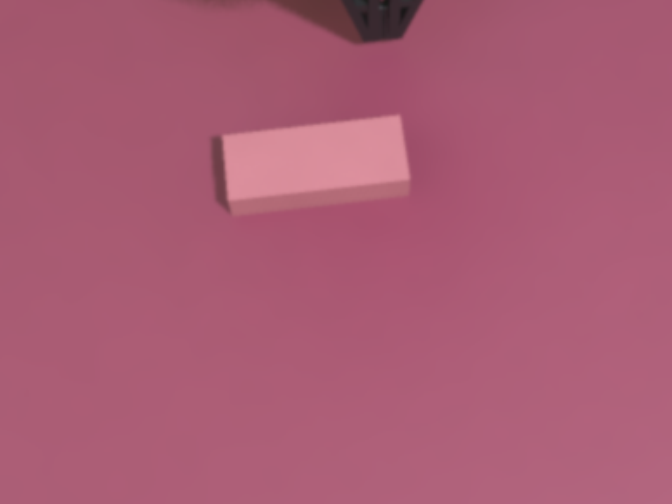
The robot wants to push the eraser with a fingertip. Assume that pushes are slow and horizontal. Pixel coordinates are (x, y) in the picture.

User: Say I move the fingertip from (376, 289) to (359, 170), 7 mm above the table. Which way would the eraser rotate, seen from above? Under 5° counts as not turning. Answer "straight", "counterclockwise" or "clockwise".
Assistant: counterclockwise
